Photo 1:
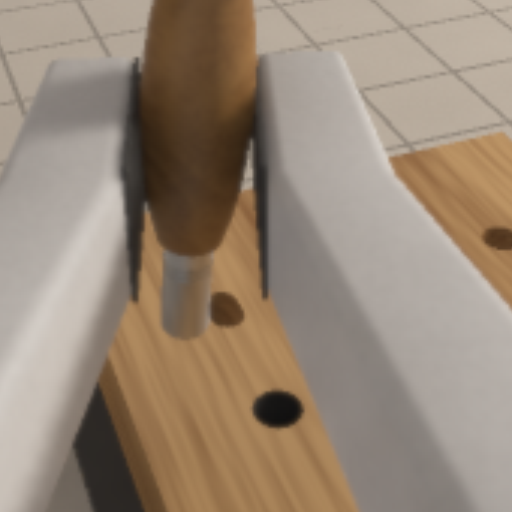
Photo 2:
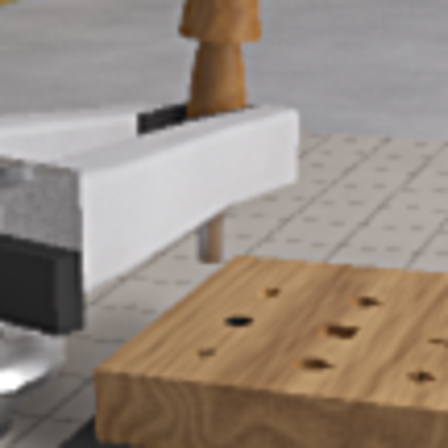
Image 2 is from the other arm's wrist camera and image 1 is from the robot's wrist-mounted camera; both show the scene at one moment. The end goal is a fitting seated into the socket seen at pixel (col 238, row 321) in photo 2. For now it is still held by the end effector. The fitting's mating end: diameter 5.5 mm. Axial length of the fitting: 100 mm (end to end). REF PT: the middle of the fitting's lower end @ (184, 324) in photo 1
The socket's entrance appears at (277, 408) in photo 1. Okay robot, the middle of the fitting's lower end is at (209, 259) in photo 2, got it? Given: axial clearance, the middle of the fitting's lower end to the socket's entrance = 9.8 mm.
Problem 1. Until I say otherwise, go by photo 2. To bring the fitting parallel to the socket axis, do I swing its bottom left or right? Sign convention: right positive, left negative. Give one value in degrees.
4
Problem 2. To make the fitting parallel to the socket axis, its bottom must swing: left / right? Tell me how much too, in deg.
4 deg right
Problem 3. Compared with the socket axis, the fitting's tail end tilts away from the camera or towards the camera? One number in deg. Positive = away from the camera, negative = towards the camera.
-3
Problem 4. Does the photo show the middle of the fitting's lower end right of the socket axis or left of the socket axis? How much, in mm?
6 mm left
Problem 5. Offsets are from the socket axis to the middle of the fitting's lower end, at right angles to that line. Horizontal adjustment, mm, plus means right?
6 mm
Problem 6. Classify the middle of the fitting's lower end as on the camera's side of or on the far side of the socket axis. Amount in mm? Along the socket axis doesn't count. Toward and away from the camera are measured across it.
10 mm to the far side
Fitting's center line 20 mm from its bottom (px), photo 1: (192, 179)
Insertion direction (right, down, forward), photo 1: [0.02, 0.85, 0.52]
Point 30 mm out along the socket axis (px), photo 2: (235, 171)
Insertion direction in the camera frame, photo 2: [0.02, 0.96, 0.28]
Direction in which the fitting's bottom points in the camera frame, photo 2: [-0.05, 0.94, 0.33]
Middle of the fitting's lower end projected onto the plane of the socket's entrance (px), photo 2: (210, 306)
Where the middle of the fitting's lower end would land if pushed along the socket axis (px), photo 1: (188, 386)
